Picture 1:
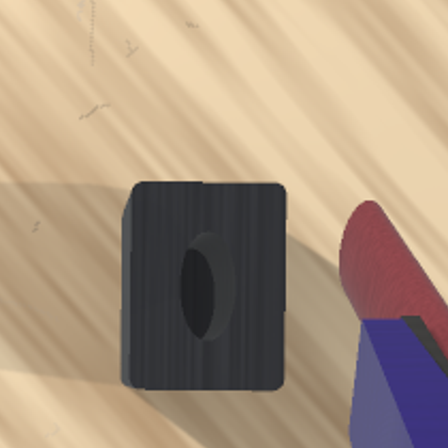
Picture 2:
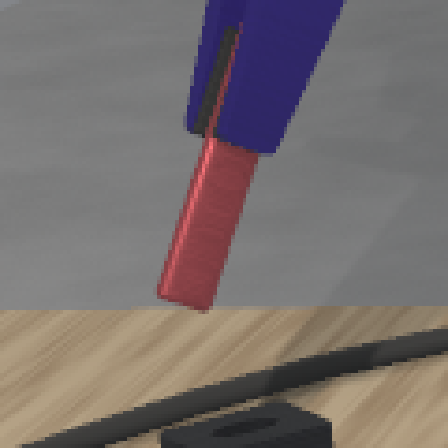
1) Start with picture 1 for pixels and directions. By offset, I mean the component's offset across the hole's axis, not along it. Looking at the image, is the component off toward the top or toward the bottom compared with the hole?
It's off toward the top of the image.
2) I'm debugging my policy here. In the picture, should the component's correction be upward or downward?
Downward
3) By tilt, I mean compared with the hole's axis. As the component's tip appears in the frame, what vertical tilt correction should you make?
Tip tilted down
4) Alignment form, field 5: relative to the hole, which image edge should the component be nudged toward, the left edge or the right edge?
Left edge
